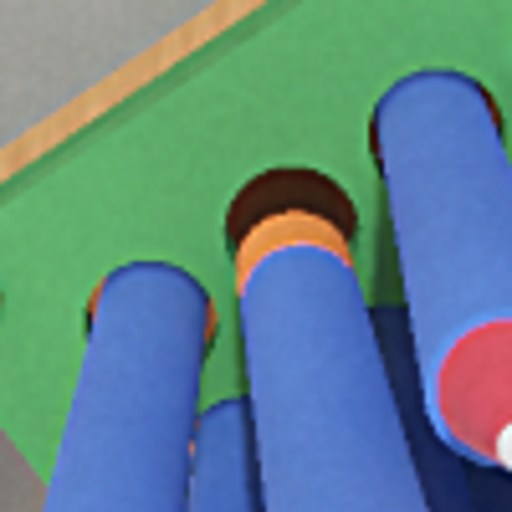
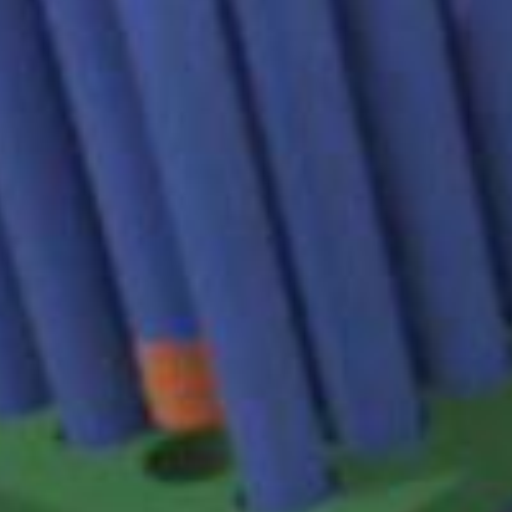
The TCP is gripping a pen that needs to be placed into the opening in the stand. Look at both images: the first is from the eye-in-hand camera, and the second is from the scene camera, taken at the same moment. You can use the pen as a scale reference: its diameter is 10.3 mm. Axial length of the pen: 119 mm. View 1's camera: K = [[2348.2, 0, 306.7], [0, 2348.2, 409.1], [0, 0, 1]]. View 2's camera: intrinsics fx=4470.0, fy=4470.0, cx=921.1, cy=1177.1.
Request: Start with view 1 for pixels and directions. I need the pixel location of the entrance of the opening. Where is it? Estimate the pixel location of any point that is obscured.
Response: [291, 232]
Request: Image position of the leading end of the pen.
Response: [293, 266]
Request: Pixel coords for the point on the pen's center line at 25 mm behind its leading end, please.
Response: [311, 348]
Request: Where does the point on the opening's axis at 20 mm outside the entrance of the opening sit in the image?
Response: [292, 292]
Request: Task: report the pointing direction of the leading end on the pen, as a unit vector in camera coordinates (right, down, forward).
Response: [-0.06, -0.32, 0.95]
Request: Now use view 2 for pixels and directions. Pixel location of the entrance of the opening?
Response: [194, 456]
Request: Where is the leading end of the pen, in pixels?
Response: [198, 414]
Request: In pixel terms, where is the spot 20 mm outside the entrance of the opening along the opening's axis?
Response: [155, 309]
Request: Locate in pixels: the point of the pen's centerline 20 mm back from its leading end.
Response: [159, 262]
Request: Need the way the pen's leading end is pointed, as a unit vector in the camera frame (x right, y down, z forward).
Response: [0.14, 0.78, 0.61]
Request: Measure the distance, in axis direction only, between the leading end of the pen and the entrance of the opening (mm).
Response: 5.2
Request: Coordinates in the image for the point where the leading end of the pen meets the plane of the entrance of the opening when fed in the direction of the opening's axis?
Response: [208, 451]
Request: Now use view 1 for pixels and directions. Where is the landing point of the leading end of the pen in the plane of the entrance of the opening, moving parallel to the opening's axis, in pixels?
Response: [293, 251]
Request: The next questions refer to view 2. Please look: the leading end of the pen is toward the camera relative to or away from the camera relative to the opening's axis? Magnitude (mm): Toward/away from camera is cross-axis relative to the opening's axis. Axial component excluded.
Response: 0.3 mm away
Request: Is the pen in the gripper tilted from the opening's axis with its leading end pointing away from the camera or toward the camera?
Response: toward
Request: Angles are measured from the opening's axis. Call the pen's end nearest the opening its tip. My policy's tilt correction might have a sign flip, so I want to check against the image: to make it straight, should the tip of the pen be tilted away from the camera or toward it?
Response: The tip should be tilted away from the camera.
